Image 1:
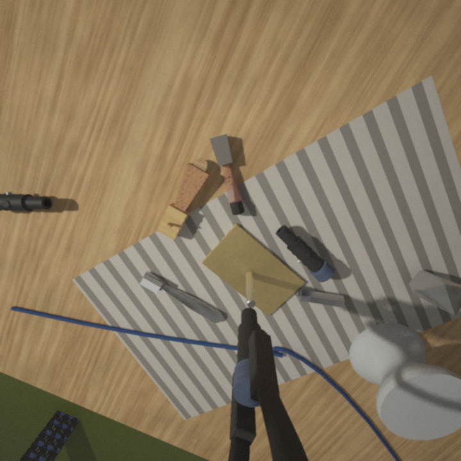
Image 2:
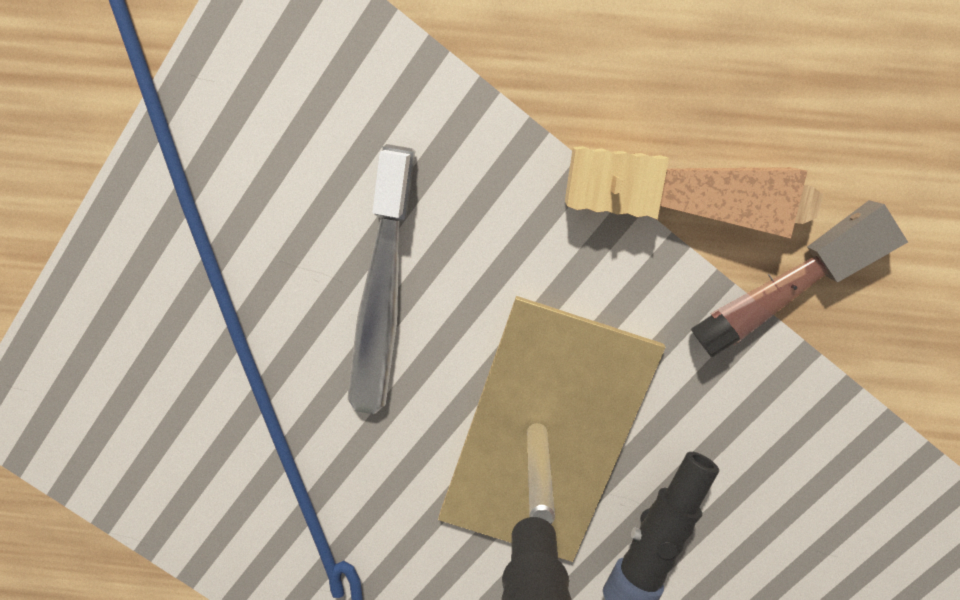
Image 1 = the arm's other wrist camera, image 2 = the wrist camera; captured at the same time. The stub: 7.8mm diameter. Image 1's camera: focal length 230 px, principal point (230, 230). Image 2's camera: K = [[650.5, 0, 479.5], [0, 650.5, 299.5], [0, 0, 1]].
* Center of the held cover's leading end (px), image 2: (533, 535)
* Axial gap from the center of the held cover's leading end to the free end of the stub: 10.0 mm
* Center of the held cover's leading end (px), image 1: (249, 314)
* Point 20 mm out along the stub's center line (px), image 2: (544, 560)
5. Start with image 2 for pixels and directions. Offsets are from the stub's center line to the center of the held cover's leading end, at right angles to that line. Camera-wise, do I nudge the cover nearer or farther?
farther
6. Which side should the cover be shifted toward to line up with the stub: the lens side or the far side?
the far side
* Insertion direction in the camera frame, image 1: [0.06, -0.28, 0.96]
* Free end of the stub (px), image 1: (251, 304)
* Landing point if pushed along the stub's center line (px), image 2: (533, 515)
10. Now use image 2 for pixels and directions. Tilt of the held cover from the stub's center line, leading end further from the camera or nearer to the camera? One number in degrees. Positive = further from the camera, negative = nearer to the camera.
0
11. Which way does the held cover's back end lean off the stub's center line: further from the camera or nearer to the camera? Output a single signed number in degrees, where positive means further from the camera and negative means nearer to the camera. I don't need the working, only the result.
0
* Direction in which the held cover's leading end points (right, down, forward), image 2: [0.06, -0.28, 0.96]
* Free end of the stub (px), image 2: (542, 517)
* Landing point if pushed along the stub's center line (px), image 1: (248, 307)
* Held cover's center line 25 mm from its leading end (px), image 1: (249, 335)
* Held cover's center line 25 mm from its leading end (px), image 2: (536, 596)
